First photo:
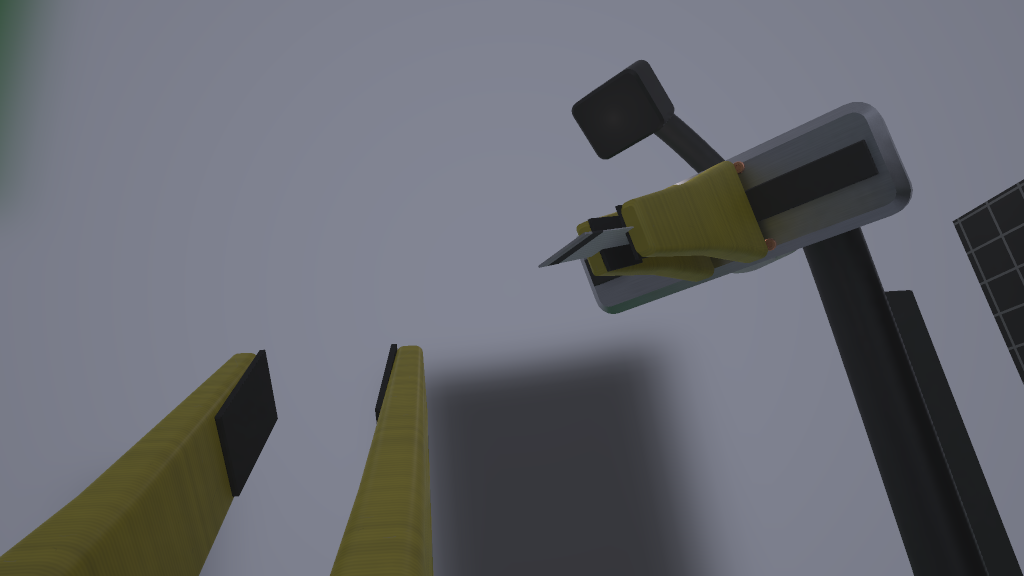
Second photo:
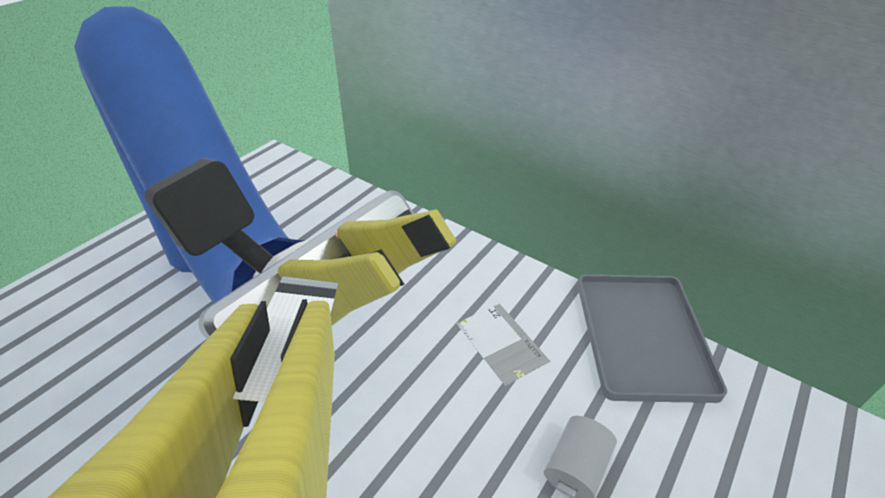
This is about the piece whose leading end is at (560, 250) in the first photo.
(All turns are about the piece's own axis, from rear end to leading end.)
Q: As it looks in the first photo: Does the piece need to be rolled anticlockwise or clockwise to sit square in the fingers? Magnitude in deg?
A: 10° clockwise
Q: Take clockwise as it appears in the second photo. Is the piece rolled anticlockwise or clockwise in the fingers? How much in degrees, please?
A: 10° clockwise
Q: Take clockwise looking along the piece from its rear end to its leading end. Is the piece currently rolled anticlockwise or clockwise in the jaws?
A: clockwise
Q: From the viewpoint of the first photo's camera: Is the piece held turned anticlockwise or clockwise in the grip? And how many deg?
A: 10° anticlockwise
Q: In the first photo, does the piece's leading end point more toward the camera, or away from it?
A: toward
